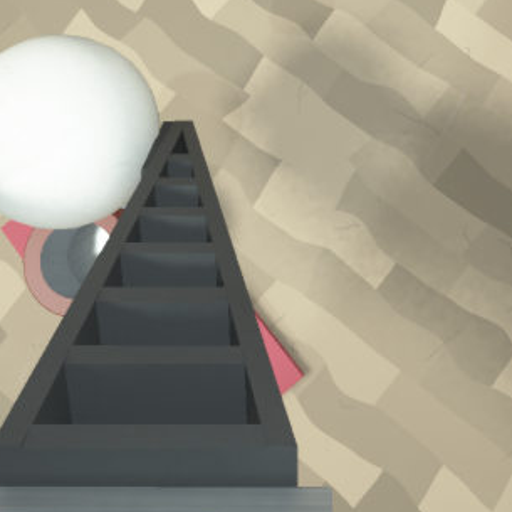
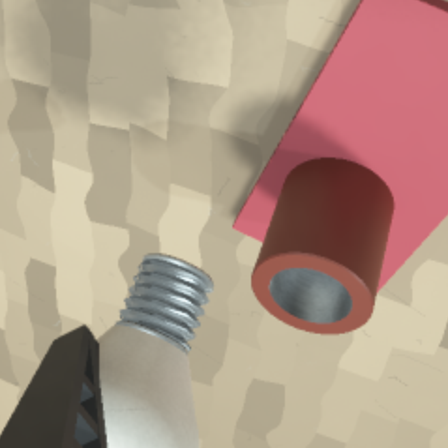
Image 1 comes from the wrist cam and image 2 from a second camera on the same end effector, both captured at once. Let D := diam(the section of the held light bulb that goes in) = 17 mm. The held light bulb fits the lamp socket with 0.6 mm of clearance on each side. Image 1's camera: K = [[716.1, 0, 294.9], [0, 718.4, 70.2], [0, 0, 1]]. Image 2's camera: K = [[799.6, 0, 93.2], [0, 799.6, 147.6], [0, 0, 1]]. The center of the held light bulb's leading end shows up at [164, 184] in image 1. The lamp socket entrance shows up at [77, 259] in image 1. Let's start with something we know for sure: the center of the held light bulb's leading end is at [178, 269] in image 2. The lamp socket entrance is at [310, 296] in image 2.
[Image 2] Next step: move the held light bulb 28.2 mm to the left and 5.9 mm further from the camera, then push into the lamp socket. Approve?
No. That move goes the wrong way. Swing the held light bulb's back end 20.3° nearer to the camera, pivoting on its leading end. Shift the held light bulb 28.2 mm to the right and 5.9 mm further from the camera. Then slide it straight in.
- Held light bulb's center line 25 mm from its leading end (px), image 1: [102, 151]
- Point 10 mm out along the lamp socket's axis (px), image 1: [60, 262]
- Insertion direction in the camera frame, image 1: [0.07, 0.18, 0.98]
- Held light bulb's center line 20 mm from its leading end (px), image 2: [144, 356]
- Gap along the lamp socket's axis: 10.6 mm
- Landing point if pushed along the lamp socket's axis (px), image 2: [194, 235]
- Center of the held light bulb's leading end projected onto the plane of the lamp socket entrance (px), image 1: [175, 186]

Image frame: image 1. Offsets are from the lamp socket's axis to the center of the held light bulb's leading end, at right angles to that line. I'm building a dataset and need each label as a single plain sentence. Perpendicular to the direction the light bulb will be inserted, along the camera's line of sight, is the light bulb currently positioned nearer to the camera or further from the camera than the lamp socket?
It is positioned nearer to the camera.

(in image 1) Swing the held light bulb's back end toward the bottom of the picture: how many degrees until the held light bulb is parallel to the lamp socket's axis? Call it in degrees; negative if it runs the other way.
+14.8
